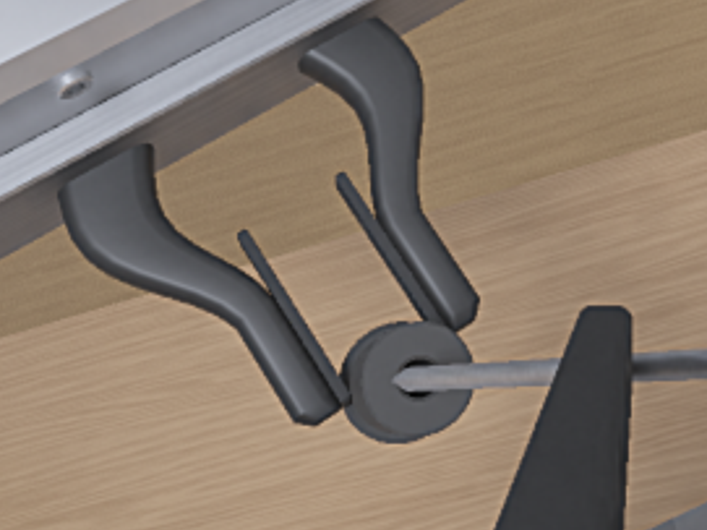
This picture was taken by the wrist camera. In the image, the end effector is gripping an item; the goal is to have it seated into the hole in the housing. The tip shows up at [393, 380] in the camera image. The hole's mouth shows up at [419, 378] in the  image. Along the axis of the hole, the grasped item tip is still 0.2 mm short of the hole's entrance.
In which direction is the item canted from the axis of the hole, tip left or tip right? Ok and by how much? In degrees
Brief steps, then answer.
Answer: Tip at [393, 380]
50 mm back along its center line: [620, 368]
If it were straight, that would be at [440, 369]
The difference has a component of 187.0 px right
At about 10.04 px/mm, that's 187.0 / 10.04 = 18.6 mm
Its rear end leans asin(18.6 / 50) = 22° that way, so its tip points left
=> left, 22°

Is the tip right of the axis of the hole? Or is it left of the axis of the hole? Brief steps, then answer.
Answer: Tip at [393, 380], hole at [419, 378]
Gap along the axis ≈ 0.2 mm
Pushed straight in, it lands at [393, 380]
Its miss has a component of 26.3 px left
Scale that way ≈ 7.83 px/mm
Offset = 26.3 / 7.83 = 3.4 mm
=> left

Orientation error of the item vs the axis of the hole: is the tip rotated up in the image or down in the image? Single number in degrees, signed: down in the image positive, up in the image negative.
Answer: 0
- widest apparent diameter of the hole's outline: 40 px
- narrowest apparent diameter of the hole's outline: 38 px
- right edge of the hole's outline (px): [439, 378]
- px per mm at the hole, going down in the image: 8.0
